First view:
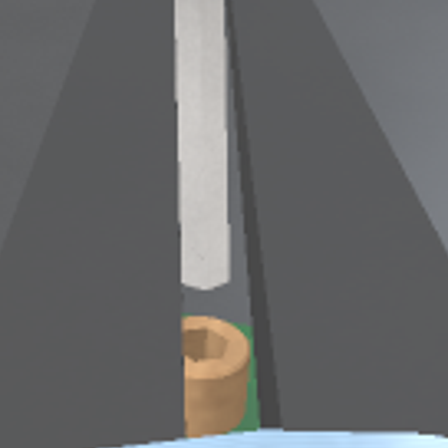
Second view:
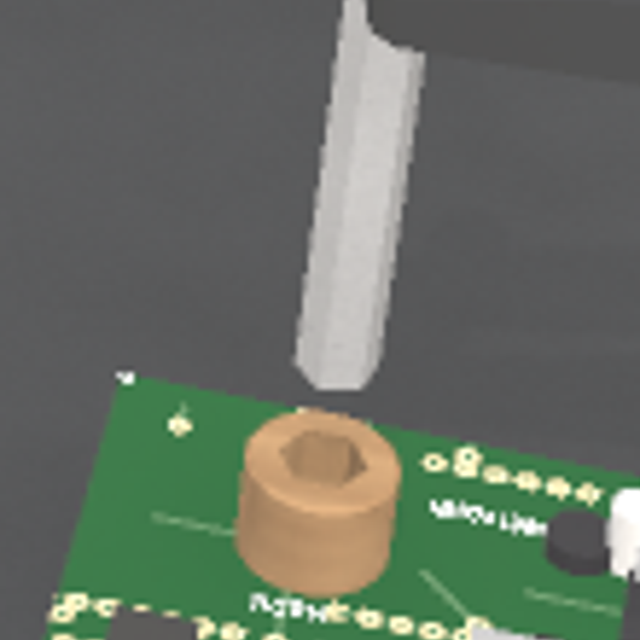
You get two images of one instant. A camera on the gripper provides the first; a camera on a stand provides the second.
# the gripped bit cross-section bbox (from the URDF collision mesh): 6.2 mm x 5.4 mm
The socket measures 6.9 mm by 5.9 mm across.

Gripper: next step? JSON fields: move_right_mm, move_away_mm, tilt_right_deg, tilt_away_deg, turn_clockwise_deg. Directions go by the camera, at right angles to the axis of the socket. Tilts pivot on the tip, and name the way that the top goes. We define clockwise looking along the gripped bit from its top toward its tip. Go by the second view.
{"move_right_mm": 0.0, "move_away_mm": 0.2, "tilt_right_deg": 0, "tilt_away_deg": 5, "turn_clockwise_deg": 14}
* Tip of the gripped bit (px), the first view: [205, 277]
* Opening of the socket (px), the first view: [201, 344]
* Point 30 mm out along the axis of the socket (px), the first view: [220, 115]
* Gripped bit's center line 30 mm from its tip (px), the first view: [199, 40]
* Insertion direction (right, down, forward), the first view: [-0.08, 0.95, 0.30]
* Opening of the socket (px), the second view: [323, 458]
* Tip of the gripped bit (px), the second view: [335, 367]
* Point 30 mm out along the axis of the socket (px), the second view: [367, 142]
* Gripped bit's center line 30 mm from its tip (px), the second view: [379, 68]
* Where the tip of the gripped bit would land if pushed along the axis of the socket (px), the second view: [323, 460]
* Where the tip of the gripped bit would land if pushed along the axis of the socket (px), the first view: [199, 344]
